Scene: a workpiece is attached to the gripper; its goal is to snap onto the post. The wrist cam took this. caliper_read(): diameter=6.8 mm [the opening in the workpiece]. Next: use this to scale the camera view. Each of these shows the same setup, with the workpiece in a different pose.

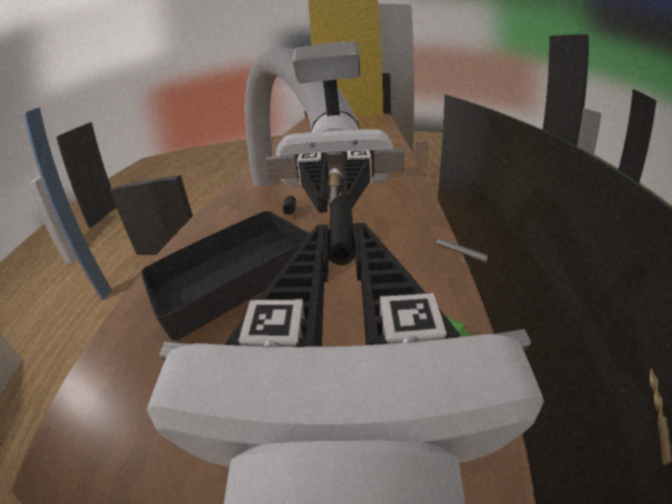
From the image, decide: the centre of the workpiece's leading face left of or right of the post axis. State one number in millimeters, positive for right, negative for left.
+4.1
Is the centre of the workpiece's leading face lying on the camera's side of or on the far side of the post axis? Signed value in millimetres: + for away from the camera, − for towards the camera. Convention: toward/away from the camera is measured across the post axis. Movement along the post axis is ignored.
-1.3

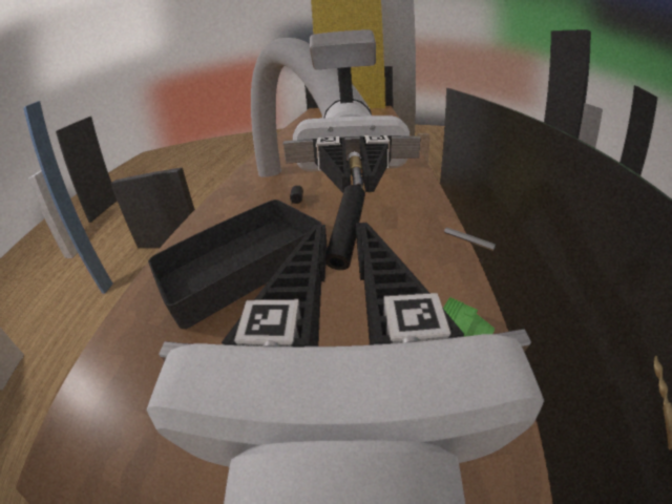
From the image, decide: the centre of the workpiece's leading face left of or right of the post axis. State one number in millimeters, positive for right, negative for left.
-2.7
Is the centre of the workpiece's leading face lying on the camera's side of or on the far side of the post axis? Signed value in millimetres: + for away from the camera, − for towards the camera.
-1.1

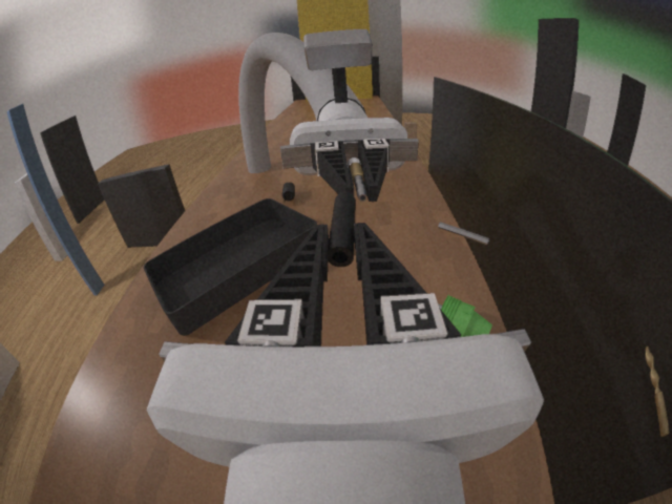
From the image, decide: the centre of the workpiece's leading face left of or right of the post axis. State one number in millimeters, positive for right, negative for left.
-10.1

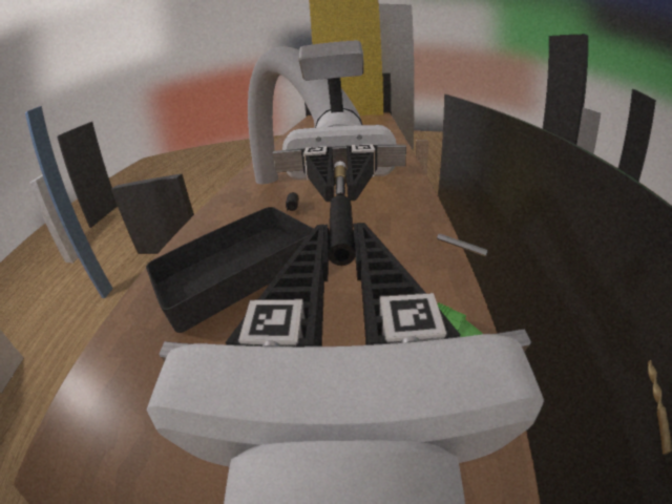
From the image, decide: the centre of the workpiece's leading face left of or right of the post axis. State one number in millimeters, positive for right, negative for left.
0.0
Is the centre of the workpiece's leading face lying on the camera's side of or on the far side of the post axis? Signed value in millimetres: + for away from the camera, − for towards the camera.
0.0

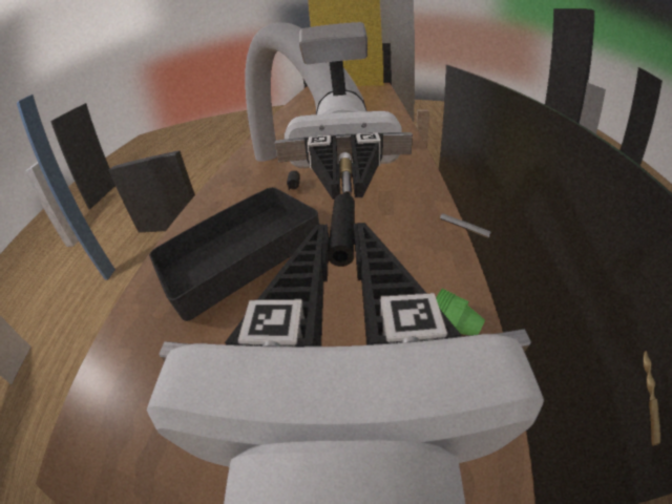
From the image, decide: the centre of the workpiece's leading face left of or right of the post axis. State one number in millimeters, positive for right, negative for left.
-2.0
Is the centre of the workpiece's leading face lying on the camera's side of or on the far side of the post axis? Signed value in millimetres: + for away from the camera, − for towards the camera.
+0.1

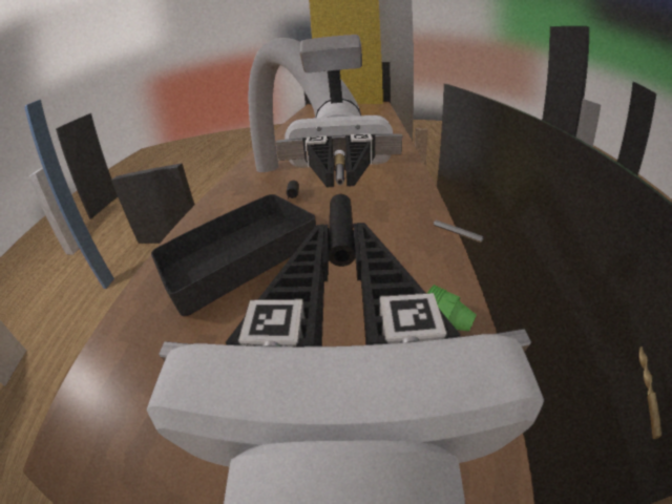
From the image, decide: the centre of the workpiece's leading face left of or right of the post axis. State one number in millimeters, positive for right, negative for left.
0.0
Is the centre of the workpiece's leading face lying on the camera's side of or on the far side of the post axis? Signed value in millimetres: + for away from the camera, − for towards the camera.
+0.1

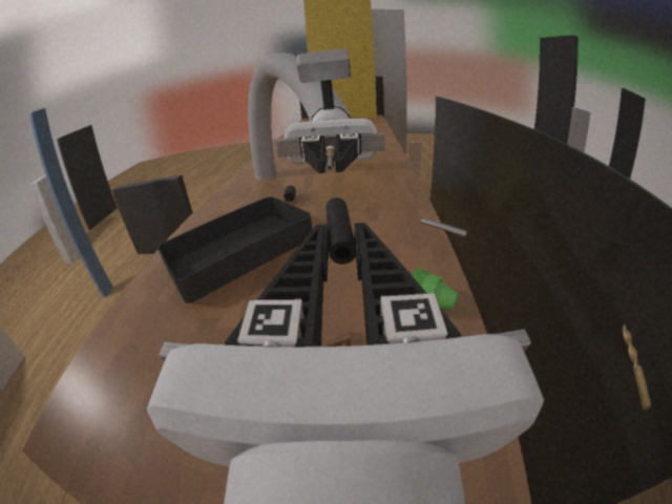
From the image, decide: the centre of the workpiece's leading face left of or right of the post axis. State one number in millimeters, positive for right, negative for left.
+4.3
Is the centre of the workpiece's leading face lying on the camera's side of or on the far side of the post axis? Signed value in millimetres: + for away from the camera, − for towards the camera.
-0.5

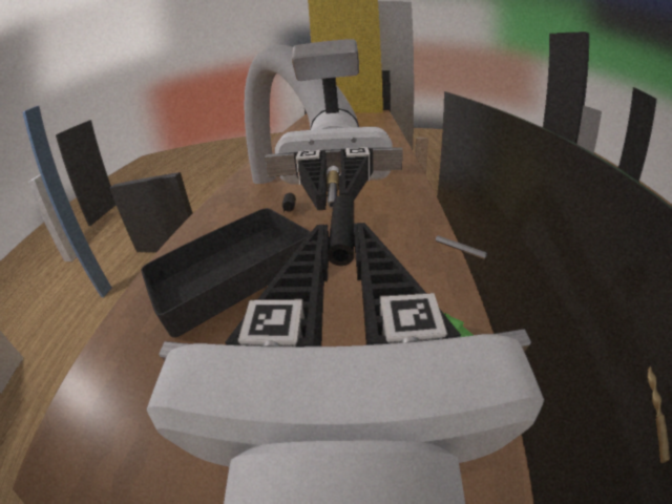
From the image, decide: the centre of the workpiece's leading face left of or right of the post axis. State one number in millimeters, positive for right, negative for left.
+6.6
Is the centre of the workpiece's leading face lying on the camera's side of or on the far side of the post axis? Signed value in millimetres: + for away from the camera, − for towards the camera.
-1.3
